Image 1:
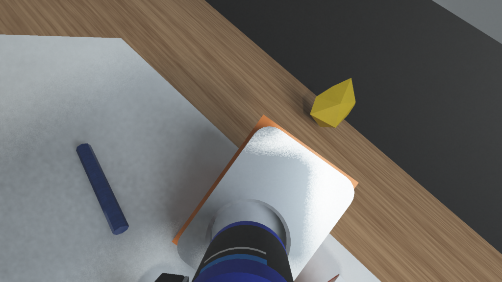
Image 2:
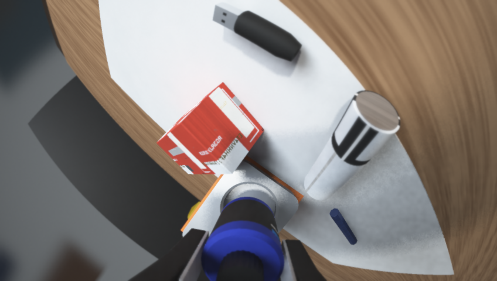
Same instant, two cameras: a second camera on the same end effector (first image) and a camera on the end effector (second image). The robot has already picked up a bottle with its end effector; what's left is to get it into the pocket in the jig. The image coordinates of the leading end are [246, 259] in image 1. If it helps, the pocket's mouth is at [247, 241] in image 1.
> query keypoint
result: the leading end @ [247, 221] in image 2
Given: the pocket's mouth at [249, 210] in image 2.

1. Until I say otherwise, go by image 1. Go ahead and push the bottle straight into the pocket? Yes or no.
Yes. It's lined up and straight, so guide it straight in.
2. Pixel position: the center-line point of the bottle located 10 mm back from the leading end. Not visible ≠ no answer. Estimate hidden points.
[245, 269]
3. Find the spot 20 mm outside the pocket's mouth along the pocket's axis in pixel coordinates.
[246, 256]
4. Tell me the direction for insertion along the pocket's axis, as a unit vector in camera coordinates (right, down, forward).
[0.04, 0.00, 1.00]
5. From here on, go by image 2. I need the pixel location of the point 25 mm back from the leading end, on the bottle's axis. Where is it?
[245, 238]
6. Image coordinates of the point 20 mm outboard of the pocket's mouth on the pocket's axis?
[248, 219]
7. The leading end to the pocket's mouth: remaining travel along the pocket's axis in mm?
24 mm
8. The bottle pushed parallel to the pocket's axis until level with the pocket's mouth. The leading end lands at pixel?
[248, 210]
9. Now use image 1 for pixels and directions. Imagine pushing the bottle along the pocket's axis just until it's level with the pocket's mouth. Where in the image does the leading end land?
[248, 241]
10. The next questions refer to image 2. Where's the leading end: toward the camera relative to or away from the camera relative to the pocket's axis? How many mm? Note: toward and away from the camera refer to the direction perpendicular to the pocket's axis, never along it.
0 mm
